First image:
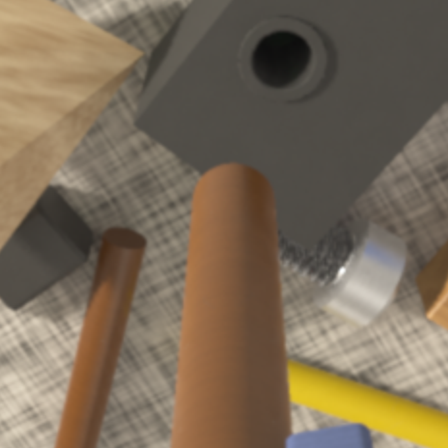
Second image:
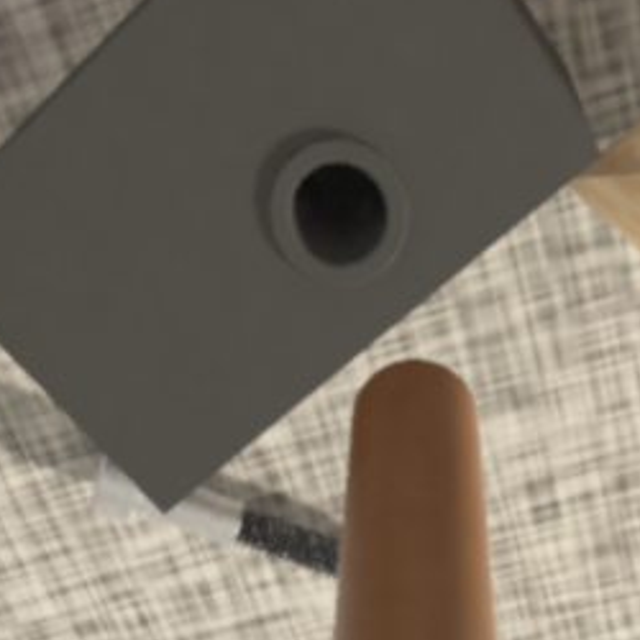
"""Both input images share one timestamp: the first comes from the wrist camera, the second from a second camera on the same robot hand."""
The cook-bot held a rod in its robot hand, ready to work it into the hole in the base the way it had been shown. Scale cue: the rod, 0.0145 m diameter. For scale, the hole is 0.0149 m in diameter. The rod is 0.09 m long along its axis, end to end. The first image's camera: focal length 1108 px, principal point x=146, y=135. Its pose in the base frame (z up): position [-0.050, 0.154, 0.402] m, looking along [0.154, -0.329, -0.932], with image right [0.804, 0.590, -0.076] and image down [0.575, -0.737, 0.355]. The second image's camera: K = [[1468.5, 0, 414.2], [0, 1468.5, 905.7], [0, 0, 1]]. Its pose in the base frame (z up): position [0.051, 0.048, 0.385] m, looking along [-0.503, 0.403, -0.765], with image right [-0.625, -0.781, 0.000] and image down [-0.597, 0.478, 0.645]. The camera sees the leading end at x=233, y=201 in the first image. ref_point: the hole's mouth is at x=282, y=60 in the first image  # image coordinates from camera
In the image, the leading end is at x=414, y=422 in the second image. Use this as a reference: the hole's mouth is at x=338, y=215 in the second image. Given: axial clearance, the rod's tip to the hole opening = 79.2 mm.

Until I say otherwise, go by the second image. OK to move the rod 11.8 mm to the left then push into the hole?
Yes. It's already straight, so go ahead.
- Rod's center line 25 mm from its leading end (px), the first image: x=233, y=266
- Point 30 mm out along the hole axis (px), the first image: x=288, y=101
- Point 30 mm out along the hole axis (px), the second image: x=329, y=276
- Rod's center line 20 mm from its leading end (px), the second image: x=414, y=498
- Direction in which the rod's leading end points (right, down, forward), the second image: [0.00, -0.64, 0.76]
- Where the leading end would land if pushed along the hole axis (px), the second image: x=414, y=222
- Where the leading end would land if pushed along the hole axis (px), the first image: x=234, y=67
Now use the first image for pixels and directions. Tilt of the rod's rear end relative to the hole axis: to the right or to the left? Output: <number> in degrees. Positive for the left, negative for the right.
0
